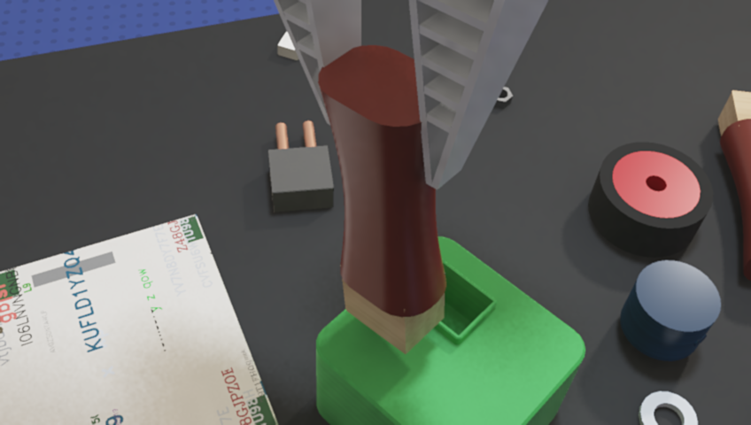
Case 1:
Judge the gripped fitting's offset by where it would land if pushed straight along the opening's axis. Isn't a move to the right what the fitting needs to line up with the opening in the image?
Yes

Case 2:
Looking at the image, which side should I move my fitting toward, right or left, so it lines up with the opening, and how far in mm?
Right, 15.1 mm

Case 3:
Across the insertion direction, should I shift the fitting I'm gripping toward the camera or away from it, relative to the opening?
I should shift it away from the camera.

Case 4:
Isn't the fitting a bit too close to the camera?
Yes

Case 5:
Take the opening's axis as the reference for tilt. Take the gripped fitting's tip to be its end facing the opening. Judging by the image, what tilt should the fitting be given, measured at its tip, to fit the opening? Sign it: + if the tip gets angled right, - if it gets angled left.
-6°

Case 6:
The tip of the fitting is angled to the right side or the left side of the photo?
It is angled to the right side.

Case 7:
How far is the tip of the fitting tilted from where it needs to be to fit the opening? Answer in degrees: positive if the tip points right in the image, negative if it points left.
+6°

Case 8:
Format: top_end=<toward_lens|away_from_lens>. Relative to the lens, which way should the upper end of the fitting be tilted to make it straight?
top_end=toward_lens

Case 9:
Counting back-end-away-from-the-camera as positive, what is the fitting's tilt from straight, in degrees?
4 degrees
